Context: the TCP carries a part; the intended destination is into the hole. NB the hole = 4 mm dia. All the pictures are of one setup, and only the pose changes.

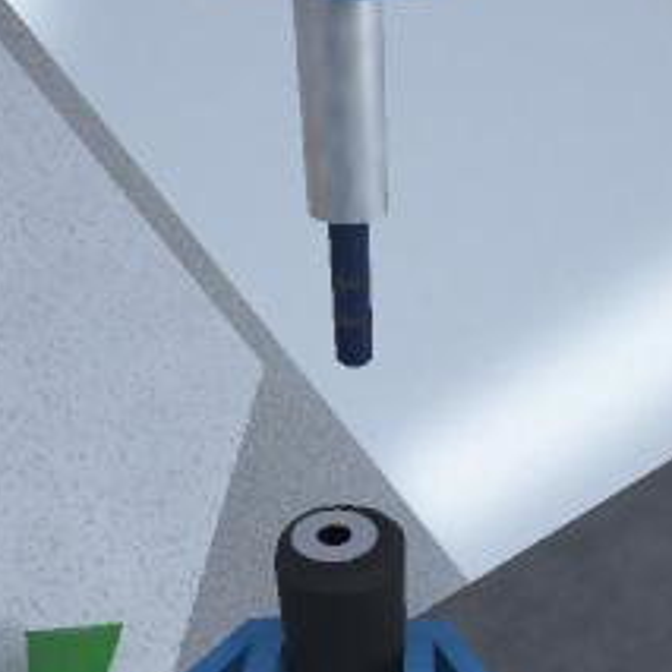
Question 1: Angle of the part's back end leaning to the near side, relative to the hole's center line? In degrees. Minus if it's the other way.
0.0

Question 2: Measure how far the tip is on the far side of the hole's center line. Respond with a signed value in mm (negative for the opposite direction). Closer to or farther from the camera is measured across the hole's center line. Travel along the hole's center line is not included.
-1.6

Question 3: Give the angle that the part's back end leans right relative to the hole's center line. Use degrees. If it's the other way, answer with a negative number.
0.0
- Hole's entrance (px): (334, 535)

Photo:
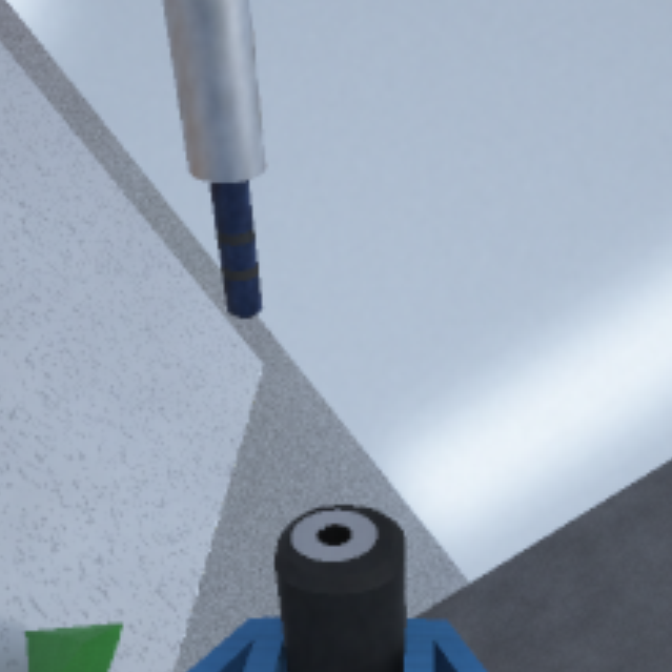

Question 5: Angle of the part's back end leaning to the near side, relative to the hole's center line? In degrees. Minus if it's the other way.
5.0

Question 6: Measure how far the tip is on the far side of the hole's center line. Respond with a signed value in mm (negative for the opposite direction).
6.7

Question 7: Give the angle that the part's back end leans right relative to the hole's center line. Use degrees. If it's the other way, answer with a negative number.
0.1
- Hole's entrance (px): (334, 535)

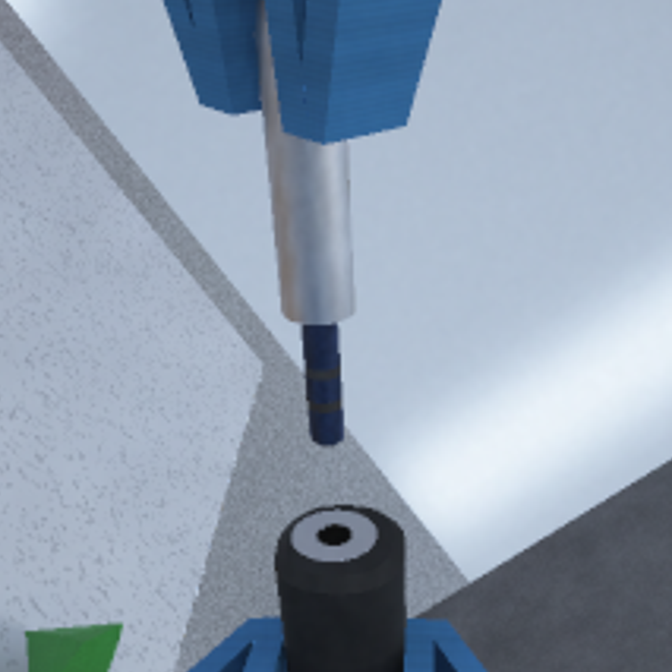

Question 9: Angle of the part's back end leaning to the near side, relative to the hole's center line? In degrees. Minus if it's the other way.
0.0

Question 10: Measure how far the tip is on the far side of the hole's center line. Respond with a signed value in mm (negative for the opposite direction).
0.0

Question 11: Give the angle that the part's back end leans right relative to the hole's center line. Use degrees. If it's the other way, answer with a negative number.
0.0
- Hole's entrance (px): (334, 535)

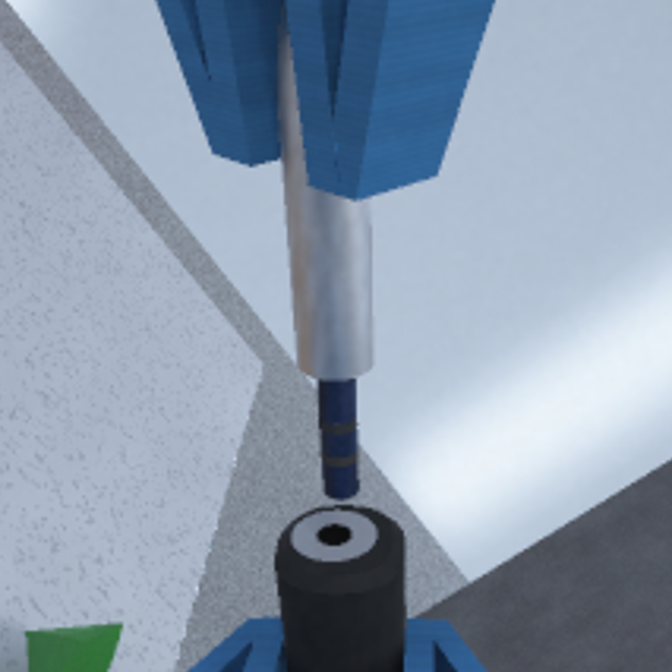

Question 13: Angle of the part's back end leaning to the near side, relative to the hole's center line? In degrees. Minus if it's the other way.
0.2

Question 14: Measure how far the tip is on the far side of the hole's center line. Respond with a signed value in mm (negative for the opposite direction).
-6.9

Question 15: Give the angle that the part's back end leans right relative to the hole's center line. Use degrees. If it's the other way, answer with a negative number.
0.8
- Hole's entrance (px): (334, 535)

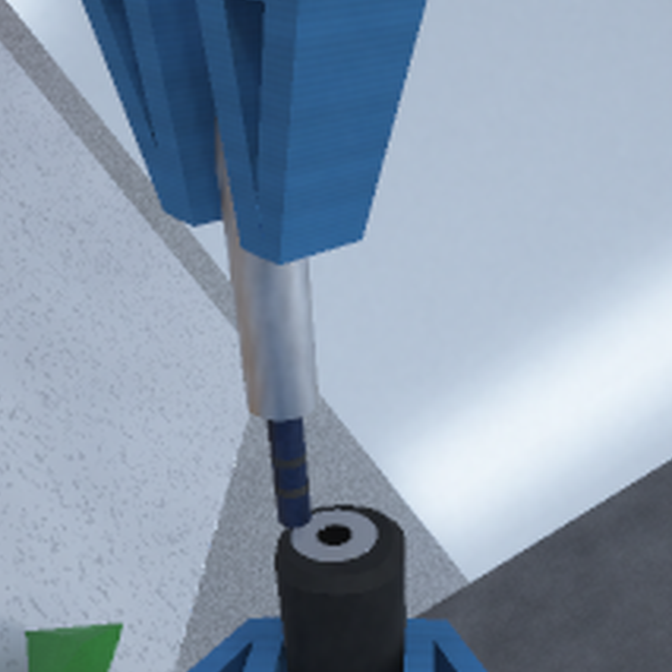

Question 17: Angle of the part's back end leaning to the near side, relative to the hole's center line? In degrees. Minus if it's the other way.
0.0

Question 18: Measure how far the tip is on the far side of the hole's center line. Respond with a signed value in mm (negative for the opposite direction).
-3.0

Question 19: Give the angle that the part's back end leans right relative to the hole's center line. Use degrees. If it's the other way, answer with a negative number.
0.0
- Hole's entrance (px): (334, 535)

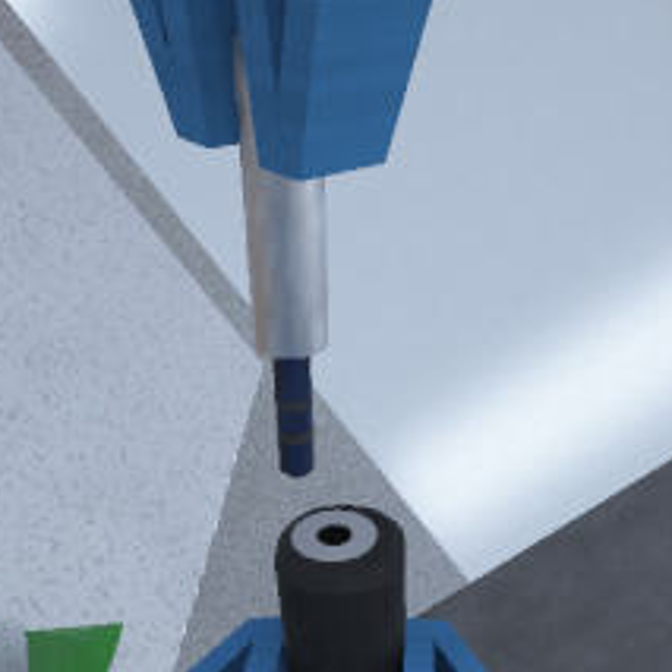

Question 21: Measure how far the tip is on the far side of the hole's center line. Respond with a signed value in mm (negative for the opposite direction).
-2.3

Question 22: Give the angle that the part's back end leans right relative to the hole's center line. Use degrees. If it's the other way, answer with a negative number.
2.4
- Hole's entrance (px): (334, 535)

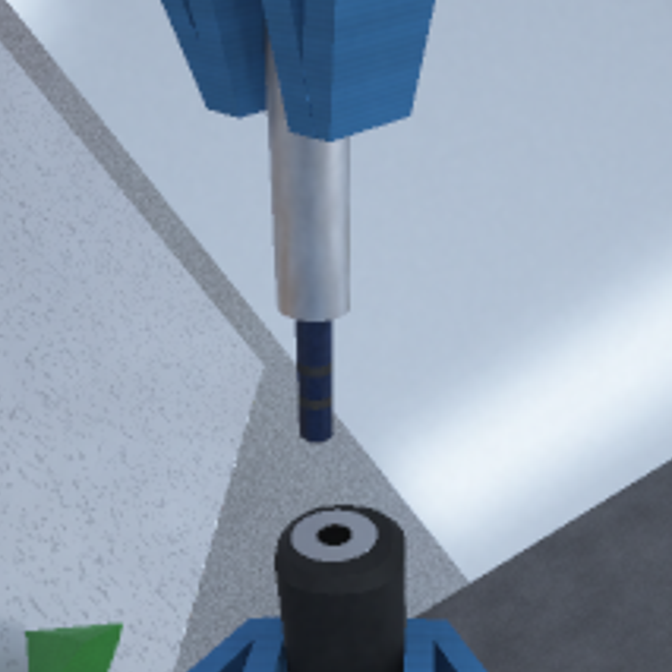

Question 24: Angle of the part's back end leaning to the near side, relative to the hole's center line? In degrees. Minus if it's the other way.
-0.4

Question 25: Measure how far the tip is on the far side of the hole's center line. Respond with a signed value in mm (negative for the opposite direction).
0.7

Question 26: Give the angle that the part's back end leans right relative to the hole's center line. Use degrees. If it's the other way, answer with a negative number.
2.7
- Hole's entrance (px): (334, 535)

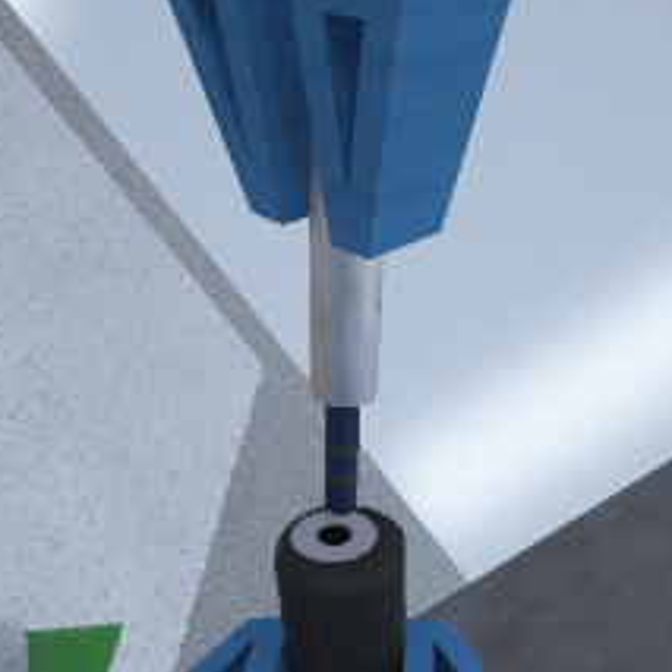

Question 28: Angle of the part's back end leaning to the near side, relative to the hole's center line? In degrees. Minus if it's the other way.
-2.2

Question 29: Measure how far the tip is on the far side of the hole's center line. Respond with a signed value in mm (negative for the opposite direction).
0.6

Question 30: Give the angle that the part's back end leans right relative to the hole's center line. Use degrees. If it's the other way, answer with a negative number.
4.2
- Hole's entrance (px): (334, 535)
